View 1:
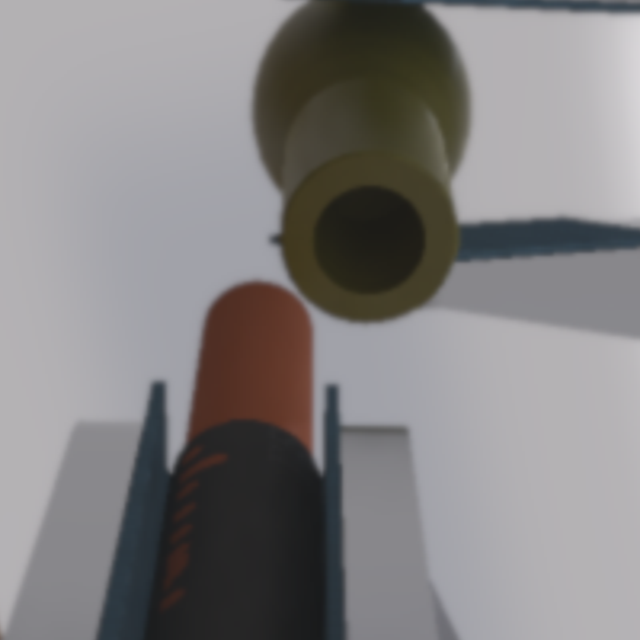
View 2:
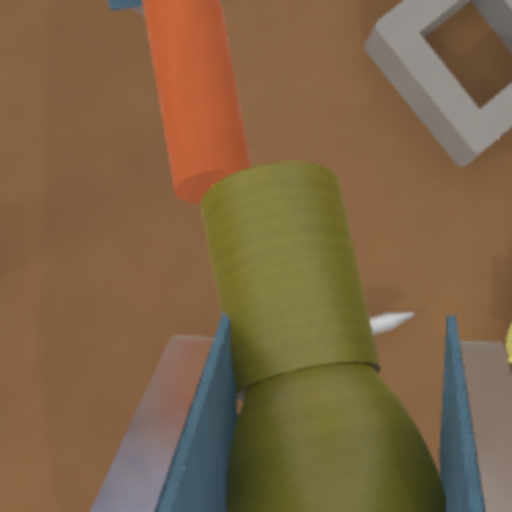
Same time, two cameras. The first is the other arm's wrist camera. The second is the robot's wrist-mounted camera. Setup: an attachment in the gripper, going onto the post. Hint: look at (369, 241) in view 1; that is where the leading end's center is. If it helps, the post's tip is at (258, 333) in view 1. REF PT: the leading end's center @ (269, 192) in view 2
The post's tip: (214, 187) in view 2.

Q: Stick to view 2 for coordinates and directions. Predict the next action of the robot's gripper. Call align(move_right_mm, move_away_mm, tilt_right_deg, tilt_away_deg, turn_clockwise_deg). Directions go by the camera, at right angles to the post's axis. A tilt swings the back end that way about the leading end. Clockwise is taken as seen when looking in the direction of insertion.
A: align(-5.3, 8.3, -1, 0, 0)
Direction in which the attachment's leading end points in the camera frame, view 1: [-0.02, 0.56, -0.83]
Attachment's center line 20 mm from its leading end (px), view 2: (311, 391)
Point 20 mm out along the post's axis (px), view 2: (247, 371)
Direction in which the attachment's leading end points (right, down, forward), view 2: [-0.21, -0.96, 0.16]
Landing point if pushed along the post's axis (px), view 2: (260, 144)
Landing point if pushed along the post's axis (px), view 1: (371, 264)
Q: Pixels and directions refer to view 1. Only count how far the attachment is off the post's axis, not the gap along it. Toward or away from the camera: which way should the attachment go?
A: Away from the camera
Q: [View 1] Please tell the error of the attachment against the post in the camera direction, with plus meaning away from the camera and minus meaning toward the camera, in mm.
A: -5.3 mm
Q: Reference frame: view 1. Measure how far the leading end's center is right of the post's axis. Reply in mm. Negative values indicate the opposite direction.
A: 8.3
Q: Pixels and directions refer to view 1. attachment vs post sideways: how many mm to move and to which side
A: 8.3 mm, left
